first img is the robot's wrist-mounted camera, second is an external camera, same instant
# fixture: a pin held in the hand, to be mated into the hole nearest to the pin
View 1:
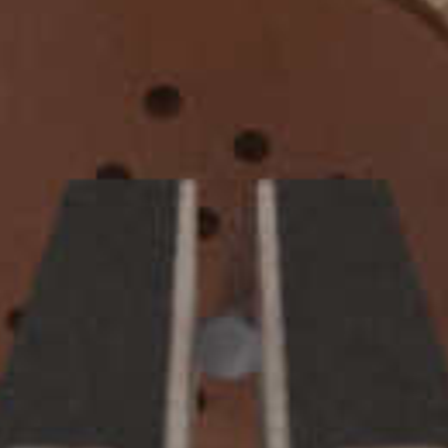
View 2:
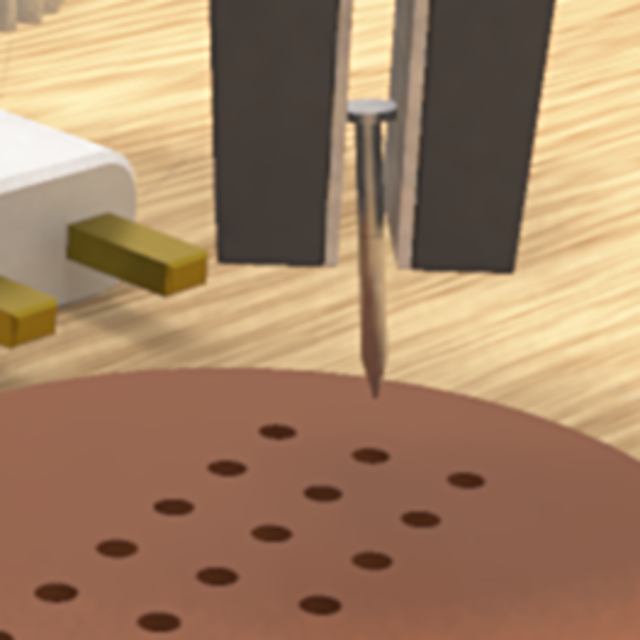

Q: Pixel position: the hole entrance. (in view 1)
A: (251, 147)

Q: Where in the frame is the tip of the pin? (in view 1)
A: (251, 204)

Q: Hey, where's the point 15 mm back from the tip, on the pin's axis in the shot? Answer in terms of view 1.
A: (239, 278)

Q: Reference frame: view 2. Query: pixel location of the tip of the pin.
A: (375, 398)

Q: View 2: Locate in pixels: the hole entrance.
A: (370, 455)

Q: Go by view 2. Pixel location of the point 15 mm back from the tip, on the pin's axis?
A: (371, 235)

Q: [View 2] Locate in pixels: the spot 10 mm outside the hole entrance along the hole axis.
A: (377, 354)

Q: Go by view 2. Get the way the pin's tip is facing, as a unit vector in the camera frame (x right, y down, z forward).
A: [0.01, 0.95, 0.32]

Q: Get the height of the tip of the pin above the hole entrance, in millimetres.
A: 6.8

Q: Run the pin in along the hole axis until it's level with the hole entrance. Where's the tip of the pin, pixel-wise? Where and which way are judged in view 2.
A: (370, 467)

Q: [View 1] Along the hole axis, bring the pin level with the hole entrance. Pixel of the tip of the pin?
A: (250, 169)

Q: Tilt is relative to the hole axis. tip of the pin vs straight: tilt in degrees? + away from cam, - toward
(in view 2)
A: -4°

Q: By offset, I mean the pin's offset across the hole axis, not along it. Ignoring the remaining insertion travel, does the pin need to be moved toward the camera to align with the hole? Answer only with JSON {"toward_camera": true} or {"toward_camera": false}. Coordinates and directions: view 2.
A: {"toward_camera": false}

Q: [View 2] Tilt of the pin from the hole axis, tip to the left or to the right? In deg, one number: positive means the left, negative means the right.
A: -5

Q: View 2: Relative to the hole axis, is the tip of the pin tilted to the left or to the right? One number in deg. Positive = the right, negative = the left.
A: 5
